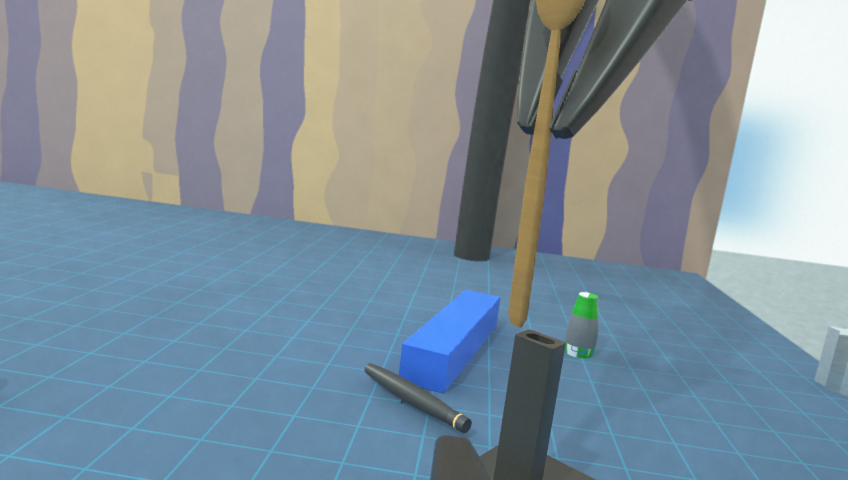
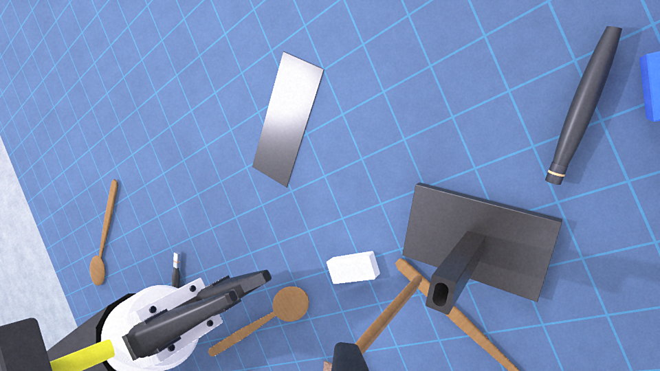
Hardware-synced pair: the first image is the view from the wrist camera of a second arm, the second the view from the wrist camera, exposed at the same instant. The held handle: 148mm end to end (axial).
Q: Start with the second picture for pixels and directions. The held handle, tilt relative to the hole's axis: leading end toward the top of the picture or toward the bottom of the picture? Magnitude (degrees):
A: Down, 1°
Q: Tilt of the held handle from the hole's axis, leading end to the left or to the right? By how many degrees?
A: 0°
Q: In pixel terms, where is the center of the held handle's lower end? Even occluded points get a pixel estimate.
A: [418, 280]
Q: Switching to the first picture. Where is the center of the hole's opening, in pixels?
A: [540, 338]
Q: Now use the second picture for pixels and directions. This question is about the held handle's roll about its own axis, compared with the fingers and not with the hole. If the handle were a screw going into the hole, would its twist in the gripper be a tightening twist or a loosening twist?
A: It would be a tightening twist of 16 degrees.
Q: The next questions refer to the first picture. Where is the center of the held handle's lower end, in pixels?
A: [516, 325]
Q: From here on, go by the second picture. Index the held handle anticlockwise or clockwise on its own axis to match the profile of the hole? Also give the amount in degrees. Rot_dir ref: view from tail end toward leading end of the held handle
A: Anticlockwise, 16°
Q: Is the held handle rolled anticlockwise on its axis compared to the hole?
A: No
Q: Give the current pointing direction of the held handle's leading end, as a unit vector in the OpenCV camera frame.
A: [0.50, -0.18, 0.85]
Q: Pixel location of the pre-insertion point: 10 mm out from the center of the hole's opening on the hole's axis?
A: [433, 304]
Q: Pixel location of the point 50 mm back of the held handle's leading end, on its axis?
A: [371, 333]
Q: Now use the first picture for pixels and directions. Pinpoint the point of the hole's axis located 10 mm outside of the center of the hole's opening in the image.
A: [544, 314]
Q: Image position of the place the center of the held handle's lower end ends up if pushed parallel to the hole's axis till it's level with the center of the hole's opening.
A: [514, 339]
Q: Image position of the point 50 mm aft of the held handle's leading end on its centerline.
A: [534, 194]
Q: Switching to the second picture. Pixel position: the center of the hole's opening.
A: [440, 294]
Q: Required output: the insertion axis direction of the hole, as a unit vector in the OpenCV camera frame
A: [0.51, -0.19, 0.84]
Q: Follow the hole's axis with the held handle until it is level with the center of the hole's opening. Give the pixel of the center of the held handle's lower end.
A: [422, 275]
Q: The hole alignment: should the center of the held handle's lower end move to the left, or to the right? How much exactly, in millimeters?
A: Right, 9 mm
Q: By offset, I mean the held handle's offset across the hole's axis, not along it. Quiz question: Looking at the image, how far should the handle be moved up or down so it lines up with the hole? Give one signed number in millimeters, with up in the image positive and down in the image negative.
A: -7 mm
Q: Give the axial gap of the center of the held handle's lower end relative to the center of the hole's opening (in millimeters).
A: 6 mm
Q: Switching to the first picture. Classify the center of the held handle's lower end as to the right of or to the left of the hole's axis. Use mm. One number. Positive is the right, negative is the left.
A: -10
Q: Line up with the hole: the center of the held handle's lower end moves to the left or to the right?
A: Right
